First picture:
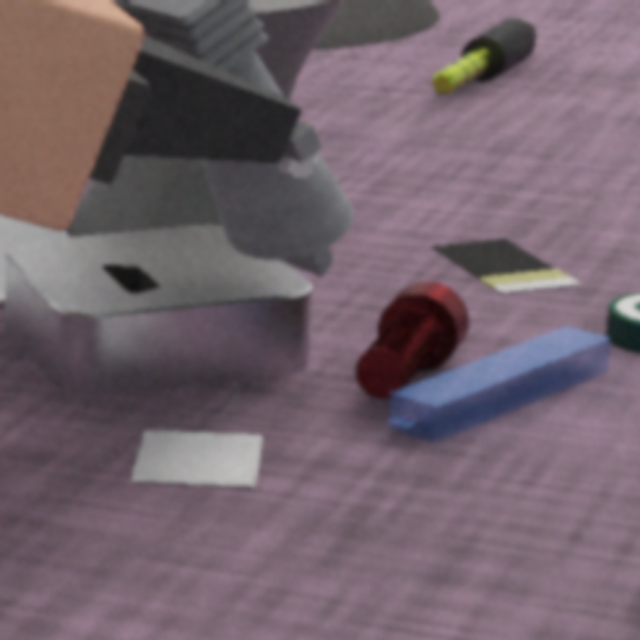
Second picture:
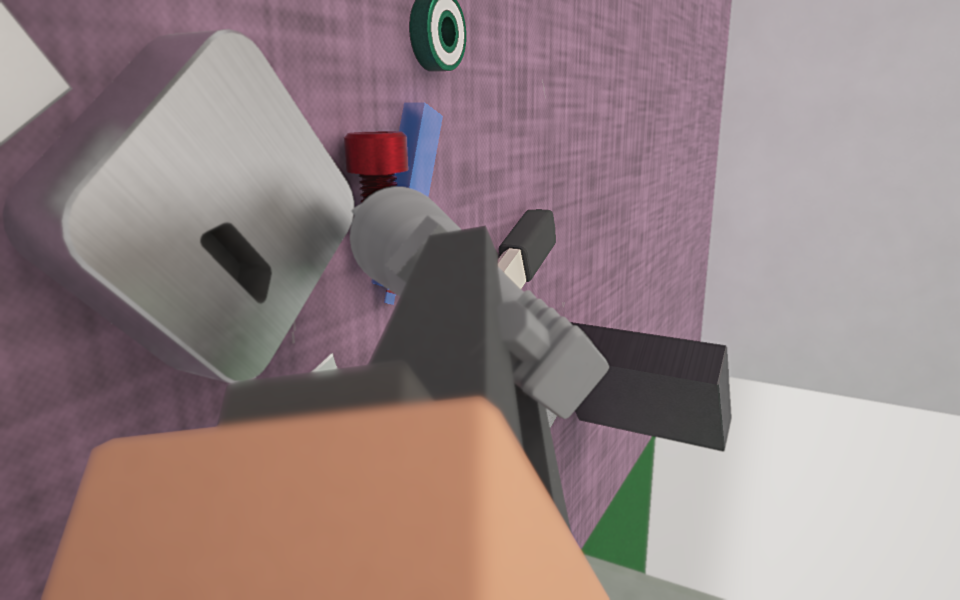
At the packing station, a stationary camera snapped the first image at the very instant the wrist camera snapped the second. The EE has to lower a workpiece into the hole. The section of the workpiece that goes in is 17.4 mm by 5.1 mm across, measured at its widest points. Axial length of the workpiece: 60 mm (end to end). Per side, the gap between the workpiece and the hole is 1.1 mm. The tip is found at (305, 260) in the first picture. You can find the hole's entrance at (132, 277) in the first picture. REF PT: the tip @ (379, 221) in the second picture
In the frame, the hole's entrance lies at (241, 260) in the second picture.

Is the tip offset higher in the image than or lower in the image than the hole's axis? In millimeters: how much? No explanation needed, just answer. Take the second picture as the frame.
Higher, 11 mm

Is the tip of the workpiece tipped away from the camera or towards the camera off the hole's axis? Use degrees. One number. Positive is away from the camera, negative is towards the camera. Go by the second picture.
13

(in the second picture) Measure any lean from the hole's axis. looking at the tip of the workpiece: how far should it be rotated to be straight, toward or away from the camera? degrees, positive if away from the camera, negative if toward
-13°

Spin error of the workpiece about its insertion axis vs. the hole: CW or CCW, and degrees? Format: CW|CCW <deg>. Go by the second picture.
CCW 14

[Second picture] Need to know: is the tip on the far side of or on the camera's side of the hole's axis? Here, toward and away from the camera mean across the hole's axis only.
Far side

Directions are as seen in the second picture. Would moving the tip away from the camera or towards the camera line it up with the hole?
Towards

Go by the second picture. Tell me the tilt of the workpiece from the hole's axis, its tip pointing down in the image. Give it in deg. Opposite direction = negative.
-24

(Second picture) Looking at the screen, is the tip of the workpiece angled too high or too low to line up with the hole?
Too high

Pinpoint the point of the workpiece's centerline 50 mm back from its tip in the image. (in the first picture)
(203, 36)

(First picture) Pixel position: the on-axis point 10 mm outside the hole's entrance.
(132, 227)

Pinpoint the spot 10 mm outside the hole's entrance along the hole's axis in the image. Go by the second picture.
(281, 266)

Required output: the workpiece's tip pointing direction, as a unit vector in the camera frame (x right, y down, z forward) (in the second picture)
[-0.65, -0.53, 0.55]

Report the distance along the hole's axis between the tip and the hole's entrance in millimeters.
6 mm

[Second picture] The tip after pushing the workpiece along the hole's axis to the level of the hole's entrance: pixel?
(356, 219)

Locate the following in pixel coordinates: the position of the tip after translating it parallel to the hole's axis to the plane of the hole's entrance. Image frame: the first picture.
(304, 293)
